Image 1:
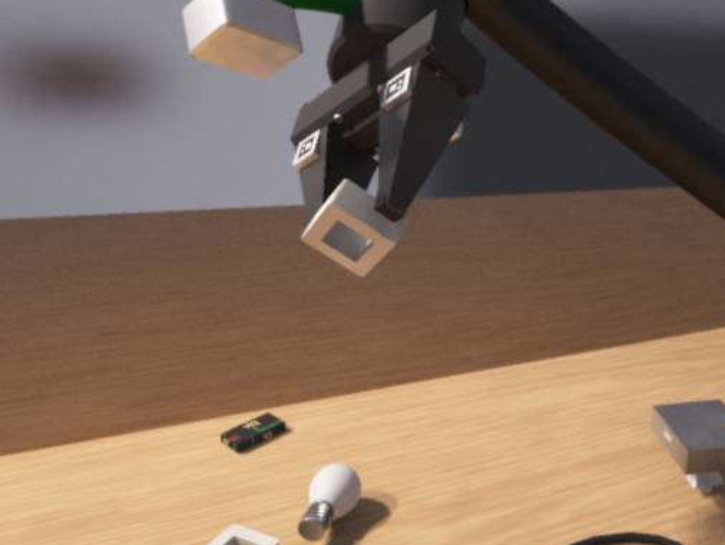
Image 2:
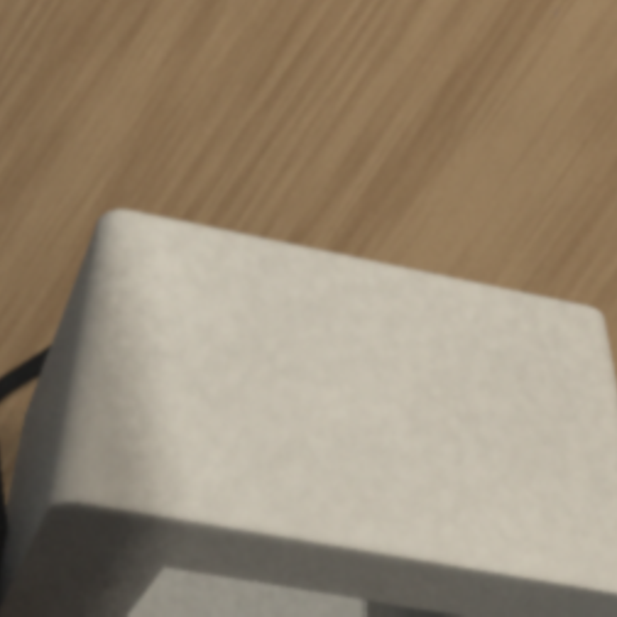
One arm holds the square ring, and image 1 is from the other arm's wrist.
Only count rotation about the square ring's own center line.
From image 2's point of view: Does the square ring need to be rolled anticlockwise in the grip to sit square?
Yes
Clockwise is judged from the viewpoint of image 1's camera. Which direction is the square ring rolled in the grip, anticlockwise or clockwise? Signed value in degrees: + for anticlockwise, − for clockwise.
15
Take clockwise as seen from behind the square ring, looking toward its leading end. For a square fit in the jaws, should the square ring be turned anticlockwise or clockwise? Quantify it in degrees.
Anticlockwise, 15 degrees
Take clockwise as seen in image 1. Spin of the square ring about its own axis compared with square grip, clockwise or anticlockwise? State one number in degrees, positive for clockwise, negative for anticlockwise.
-15
